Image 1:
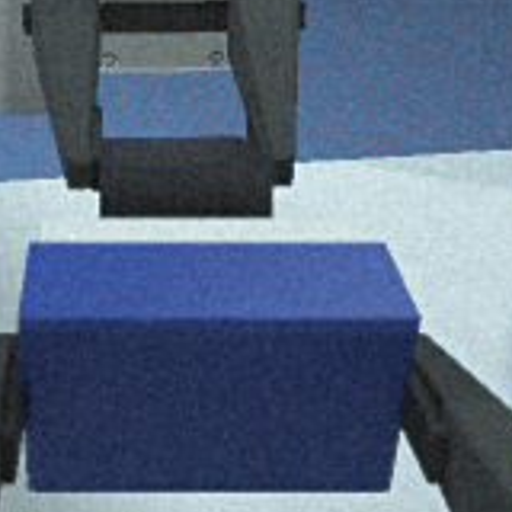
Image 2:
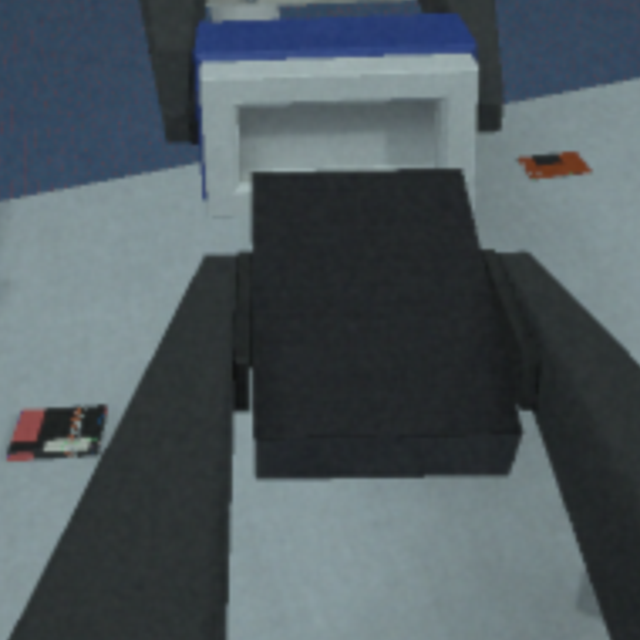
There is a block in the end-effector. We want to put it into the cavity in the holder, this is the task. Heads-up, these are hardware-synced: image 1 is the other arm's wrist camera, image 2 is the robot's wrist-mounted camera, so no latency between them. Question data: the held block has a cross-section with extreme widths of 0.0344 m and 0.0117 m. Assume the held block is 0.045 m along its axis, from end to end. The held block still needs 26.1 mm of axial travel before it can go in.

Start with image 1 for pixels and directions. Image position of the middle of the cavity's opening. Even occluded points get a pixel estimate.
(197, 292)
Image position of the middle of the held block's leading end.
(186, 192)
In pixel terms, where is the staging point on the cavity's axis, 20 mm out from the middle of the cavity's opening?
(189, 228)
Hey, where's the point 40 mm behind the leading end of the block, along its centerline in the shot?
(174, 163)
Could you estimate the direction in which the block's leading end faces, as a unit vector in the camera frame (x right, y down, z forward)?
[-0.01, 0.09, -1.00]
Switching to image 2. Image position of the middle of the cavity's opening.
(339, 145)
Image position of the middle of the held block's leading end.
(354, 192)
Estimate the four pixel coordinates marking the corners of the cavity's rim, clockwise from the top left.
(236, 109), (442, 102), (440, 180), (240, 187)
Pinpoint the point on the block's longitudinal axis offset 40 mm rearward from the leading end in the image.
(381, 424)
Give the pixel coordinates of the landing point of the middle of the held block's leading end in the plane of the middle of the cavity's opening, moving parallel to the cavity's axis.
(340, 124)
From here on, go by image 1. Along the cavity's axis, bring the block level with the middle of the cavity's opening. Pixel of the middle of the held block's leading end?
(197, 270)
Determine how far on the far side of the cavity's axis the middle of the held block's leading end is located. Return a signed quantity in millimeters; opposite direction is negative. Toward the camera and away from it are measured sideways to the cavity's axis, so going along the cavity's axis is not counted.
-4.5
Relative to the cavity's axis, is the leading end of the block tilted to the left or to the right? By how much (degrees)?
Right, 3°
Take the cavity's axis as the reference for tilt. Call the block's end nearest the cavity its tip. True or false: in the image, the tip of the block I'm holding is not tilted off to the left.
True
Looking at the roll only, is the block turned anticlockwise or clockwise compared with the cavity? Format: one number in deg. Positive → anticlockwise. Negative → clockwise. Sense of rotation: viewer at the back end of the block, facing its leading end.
-1
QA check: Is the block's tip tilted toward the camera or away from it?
The tip is tilted 20° toward the camera.
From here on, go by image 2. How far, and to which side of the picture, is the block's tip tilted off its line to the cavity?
4° to the right
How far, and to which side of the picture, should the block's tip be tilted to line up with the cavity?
4° to the left
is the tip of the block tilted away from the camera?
no
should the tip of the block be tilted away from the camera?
yes
